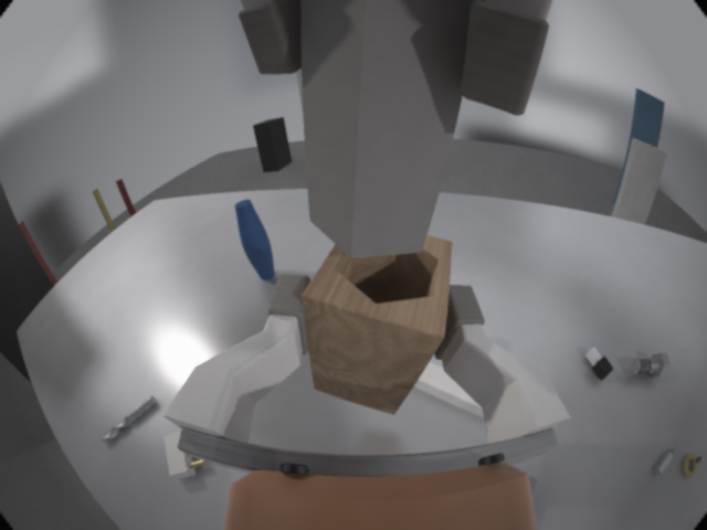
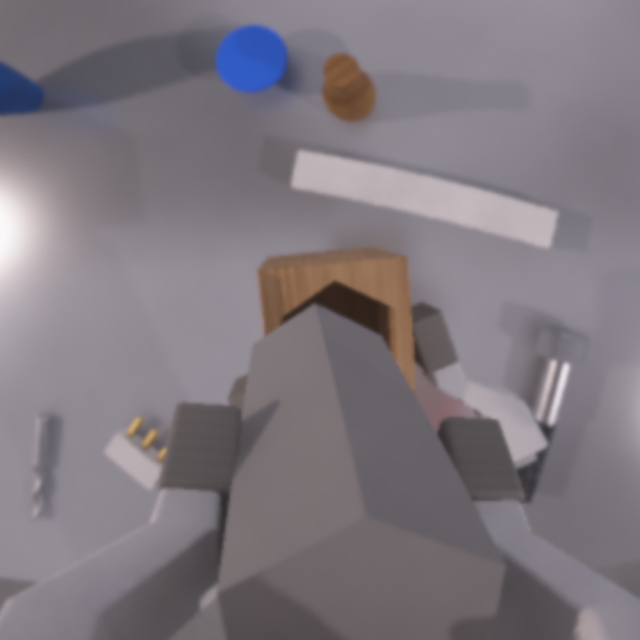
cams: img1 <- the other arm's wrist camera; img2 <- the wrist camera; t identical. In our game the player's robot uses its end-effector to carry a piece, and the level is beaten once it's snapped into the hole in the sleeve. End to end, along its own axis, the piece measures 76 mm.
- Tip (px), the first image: [373, 216]
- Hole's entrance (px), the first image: [390, 263]
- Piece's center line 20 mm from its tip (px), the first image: [381, 143]
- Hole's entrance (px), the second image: [340, 345]
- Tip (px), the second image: [319, 374]
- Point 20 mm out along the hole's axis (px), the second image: [347, 365]
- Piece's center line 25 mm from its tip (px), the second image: [328, 424]
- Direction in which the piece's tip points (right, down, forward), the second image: [0.00, -0.35, 0.94]
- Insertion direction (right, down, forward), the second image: [0.02, -0.25, 0.97]
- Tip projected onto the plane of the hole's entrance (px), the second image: [316, 357]
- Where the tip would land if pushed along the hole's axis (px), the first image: [367, 263]
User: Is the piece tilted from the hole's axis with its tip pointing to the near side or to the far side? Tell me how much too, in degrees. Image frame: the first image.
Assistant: 6 degrees to the far side
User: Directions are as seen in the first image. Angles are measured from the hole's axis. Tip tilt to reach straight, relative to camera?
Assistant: 6° toward the camera.
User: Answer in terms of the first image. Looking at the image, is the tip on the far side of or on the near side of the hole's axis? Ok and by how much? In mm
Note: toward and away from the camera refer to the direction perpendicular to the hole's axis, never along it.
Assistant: 1.6 mm to the near side
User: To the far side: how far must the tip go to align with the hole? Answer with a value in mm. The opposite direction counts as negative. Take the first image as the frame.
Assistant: 1.6
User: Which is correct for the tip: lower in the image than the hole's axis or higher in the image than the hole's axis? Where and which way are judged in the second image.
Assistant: Lower
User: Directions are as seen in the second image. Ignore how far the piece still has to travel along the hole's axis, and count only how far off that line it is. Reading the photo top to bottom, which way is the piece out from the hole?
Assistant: Toward the bottom
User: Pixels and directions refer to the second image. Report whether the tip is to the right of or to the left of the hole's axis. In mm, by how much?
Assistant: 5.9 mm left
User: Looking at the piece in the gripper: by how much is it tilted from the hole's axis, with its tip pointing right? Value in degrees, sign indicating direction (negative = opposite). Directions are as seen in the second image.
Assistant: -1
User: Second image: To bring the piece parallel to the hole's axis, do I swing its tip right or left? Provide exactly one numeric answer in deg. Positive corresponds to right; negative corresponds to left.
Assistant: 1
